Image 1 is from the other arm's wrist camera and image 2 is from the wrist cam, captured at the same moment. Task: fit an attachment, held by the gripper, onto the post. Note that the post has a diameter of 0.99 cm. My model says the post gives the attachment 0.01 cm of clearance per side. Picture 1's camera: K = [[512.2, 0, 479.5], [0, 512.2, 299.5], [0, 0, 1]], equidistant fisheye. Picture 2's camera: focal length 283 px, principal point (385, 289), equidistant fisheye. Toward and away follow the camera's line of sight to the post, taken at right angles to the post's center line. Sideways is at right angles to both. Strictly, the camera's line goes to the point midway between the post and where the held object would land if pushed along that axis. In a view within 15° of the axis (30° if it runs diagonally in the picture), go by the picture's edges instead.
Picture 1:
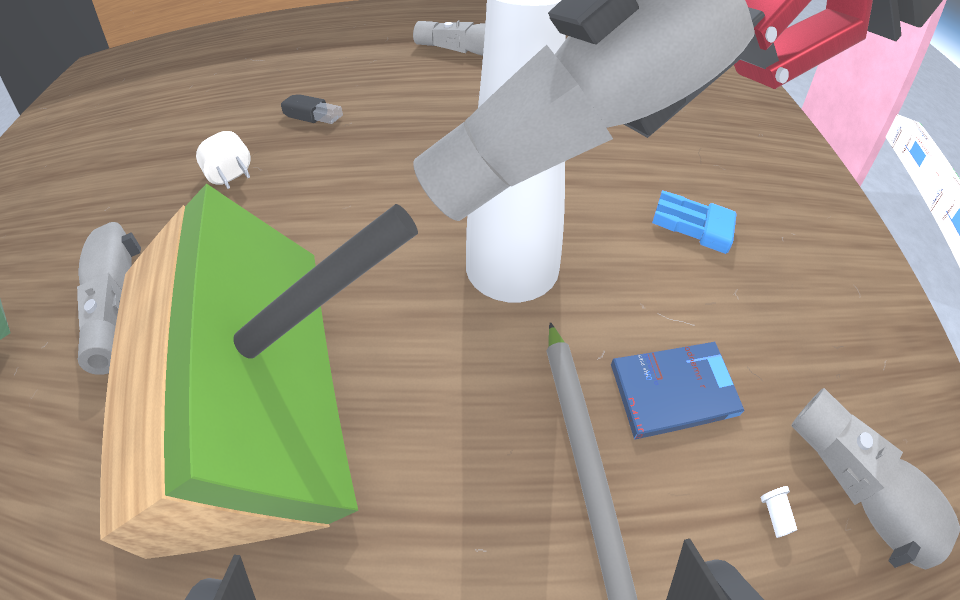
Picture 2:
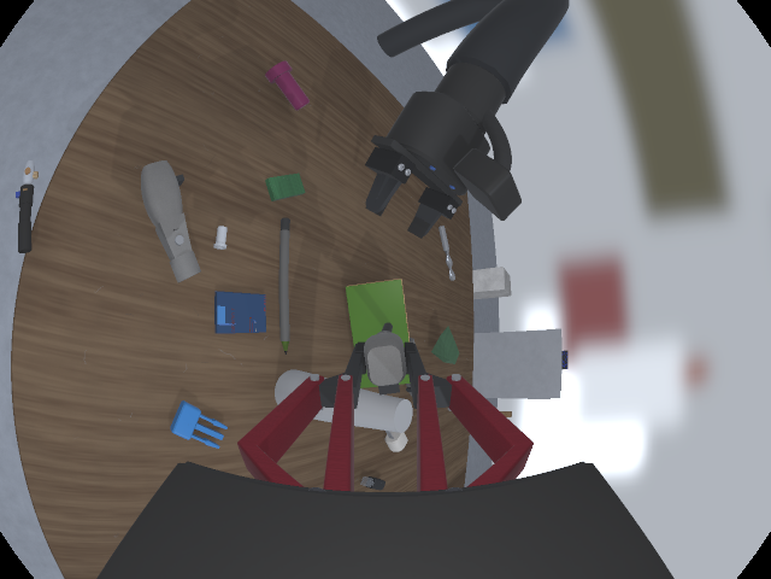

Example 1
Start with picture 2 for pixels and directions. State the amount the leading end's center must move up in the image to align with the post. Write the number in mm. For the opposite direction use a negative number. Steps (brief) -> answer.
Leading end at (385, 342), post at (384, 339)
Gap along the axis ≈ 11.8 mm
Pushed straight on, it lands at (386, 339)
Its miss has a component of 0.0 px up in the image
Scale that way ≈ 1.15 px/mm
Offset = 0.0 / 1.15 = 0.0 mm
=> 0.0

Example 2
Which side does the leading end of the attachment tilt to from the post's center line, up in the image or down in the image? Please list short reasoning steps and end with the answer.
Leading end at (385, 342)
50 mm back along its center line: (385, 353)
If it were straight, that would be at (380, 359)
The difference has a component of 6.3 px up in the image
At about 1.51 px/mm, that's 6.3 / 1.51 = 4.2 mm
Its rear end leans asin(4.2 / 50) = 5° that way, so its leading end points down in the image
=> down
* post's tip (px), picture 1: (406, 219)
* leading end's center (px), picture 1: (438, 189)
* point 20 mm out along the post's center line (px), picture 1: (467, 175)
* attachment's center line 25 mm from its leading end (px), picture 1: (517, 132)
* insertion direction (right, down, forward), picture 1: [-0.81, 0.53, 0.25]
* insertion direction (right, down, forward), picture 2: [0.06, -0.03, 1.00]
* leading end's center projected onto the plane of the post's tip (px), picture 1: (402, 215)

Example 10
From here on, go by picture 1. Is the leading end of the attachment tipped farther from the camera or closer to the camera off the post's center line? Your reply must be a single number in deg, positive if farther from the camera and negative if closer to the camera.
6

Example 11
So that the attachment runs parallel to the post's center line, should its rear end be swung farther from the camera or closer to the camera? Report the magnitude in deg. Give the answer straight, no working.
6° farther
